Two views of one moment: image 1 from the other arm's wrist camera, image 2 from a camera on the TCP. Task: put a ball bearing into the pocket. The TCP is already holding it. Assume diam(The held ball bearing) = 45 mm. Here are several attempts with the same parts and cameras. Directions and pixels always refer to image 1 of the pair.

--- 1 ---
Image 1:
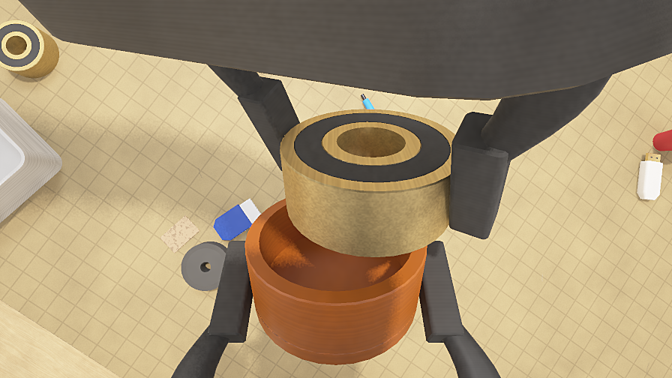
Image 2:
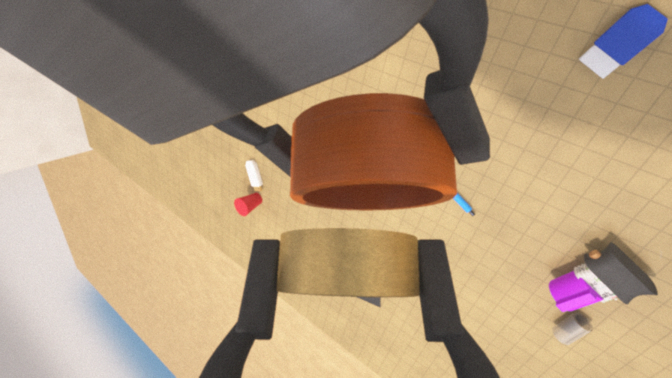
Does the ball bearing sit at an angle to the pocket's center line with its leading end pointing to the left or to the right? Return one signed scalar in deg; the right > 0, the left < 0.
0
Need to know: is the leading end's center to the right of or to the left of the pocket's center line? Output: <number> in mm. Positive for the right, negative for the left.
9
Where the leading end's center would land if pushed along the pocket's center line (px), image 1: [365, 233]

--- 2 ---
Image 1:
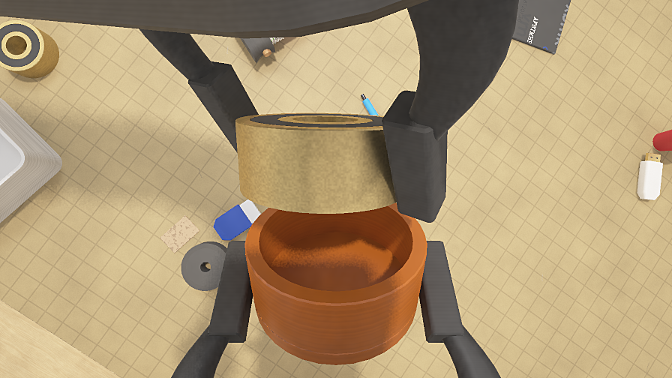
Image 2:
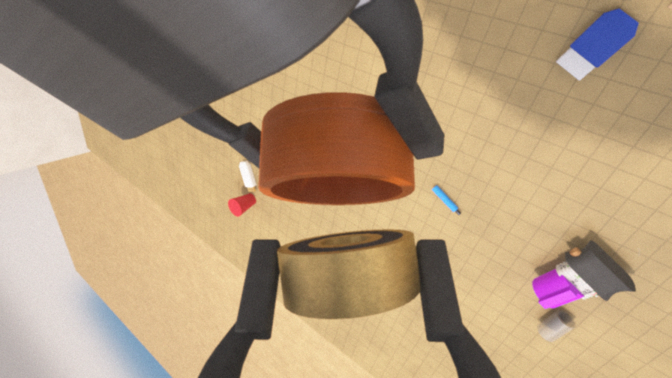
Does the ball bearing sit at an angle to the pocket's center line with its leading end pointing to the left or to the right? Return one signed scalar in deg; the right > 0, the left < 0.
-1
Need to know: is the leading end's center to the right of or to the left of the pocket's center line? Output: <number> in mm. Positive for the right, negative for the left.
-3
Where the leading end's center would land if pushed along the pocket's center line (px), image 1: [325, 231]

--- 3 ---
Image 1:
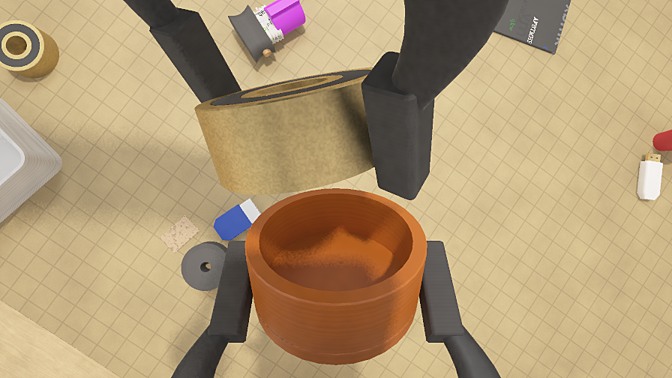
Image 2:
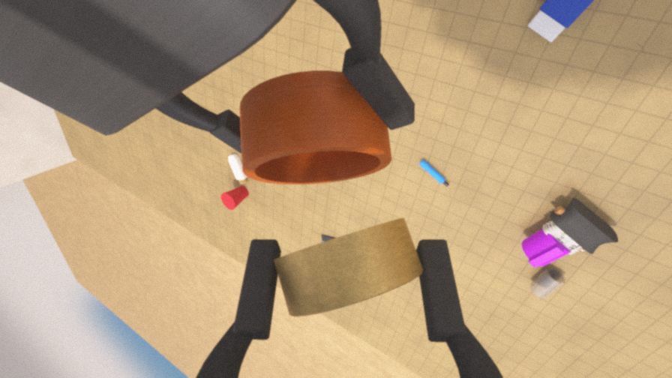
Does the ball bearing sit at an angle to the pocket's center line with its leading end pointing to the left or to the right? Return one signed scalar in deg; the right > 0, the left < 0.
10
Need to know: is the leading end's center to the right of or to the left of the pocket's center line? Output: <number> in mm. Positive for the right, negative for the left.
-7
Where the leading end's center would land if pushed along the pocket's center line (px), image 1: [311, 234]

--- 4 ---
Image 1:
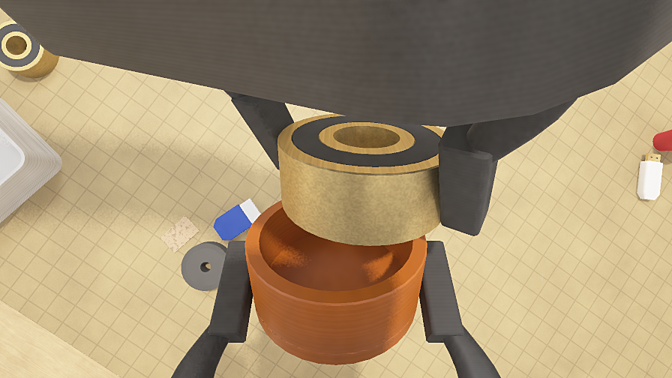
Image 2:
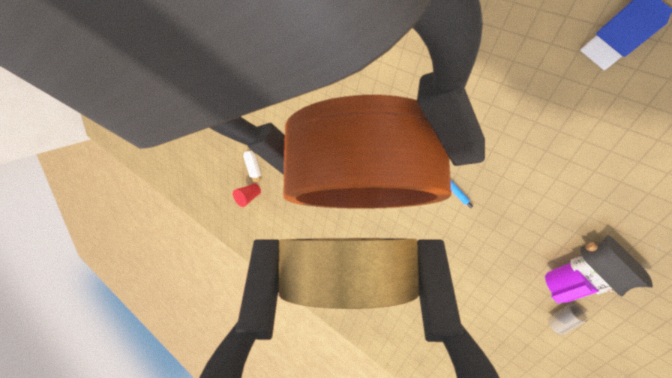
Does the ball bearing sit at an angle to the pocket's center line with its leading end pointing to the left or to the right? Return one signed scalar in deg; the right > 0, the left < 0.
-1
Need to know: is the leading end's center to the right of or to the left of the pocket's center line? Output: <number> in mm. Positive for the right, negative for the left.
7
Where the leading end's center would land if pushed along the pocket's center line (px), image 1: [360, 231]

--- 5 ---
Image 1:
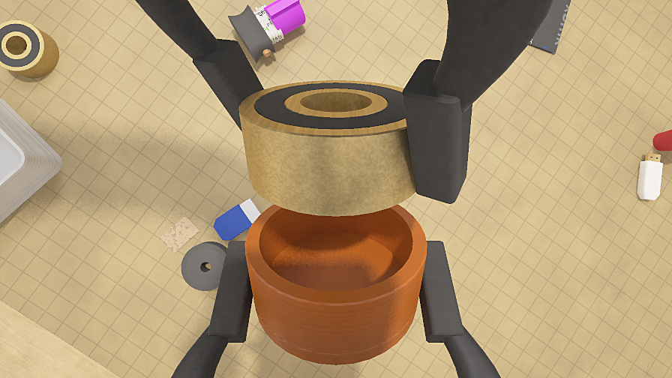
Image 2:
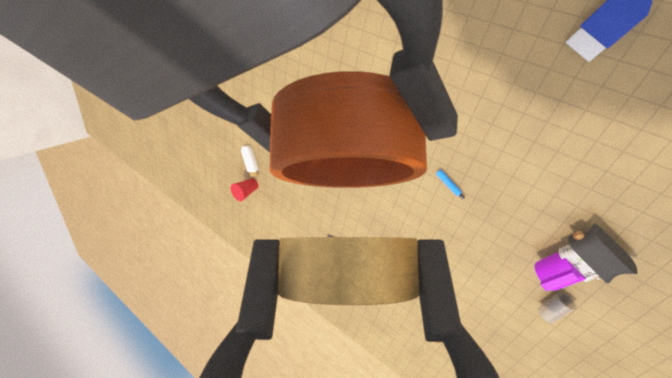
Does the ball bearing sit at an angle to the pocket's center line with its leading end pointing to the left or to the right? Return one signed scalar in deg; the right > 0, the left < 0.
0
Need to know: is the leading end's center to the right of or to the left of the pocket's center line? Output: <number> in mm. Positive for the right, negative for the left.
0
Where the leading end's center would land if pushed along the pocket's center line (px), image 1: [336, 232]
